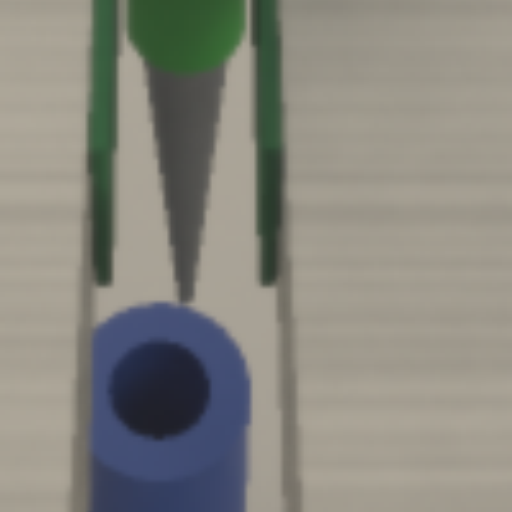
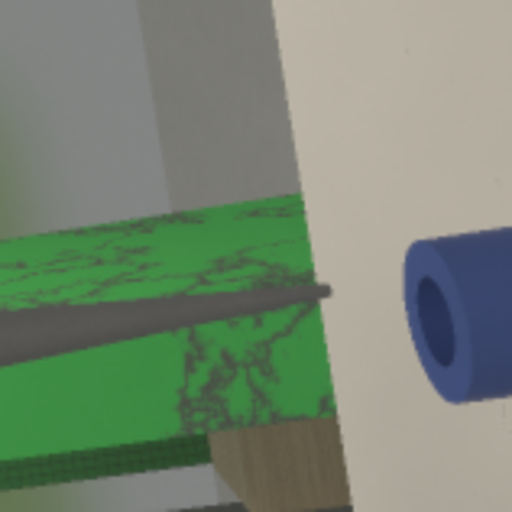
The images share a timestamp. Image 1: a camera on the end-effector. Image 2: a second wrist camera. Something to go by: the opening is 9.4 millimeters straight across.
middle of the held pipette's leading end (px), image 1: [185, 297]
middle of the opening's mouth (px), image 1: [159, 389]
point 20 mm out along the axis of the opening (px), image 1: [157, 280]
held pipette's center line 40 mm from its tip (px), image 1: [185, 43]
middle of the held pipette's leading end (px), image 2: [329, 290]
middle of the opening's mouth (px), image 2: [435, 321]
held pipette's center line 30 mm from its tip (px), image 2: [39, 332]
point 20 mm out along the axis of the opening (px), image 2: [234, 350]
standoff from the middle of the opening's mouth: 9.2 mm
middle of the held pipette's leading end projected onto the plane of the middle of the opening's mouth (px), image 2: [422, 276]
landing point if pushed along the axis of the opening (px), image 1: [185, 346]
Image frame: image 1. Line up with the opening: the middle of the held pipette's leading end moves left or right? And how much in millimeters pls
left, 2.5 mm
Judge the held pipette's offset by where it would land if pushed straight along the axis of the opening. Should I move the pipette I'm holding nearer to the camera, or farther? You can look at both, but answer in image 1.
I should move it nearer.
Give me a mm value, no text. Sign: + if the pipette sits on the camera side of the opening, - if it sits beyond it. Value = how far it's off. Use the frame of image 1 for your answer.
-4.1
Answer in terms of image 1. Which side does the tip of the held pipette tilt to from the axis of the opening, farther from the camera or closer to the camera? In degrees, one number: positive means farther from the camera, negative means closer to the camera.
0
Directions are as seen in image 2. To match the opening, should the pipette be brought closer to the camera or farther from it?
Closer
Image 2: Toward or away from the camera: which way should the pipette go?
Toward the camera
